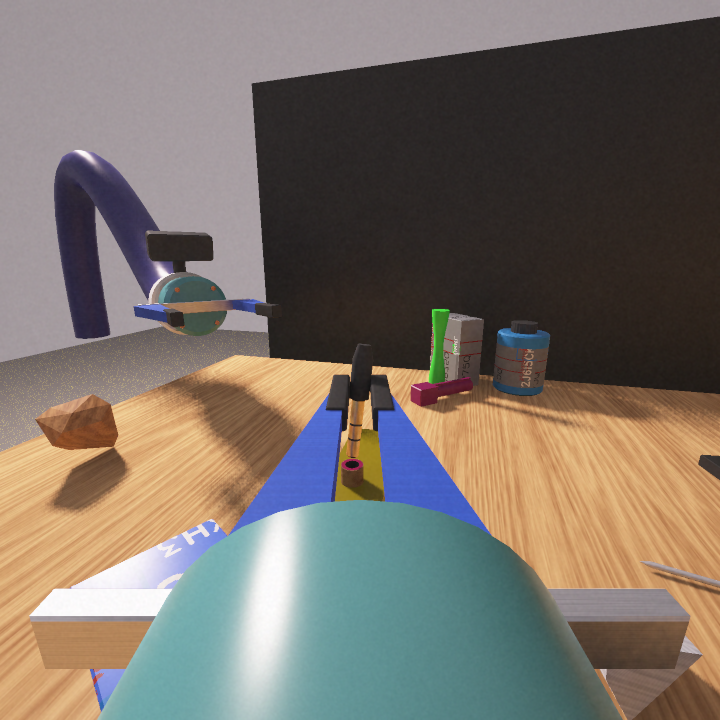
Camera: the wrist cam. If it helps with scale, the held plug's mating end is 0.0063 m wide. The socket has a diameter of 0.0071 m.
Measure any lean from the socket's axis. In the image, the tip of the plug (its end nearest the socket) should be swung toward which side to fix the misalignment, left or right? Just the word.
right
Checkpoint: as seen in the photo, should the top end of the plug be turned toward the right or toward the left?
left
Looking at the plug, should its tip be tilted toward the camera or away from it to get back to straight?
away
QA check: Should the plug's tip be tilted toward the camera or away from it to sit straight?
The tip should be tilted 7° away from the camera.
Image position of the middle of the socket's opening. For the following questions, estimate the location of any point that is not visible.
[352, 464]
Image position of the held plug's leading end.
[352, 456]
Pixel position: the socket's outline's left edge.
[345, 464]
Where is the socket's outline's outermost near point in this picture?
[352, 468]
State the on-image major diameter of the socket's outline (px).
14 px
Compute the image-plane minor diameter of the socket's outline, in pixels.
7 px
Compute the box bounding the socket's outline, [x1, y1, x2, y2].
[345, 460, 359, 468]
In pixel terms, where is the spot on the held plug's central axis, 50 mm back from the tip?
[363, 357]
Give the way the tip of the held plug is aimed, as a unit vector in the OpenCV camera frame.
[-0.11, 0.98, 0.14]
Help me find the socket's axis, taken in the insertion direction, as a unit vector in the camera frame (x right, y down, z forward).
[0.00, 0.96, 0.27]
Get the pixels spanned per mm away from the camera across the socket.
1.1
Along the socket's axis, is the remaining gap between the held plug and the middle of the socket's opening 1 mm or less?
No
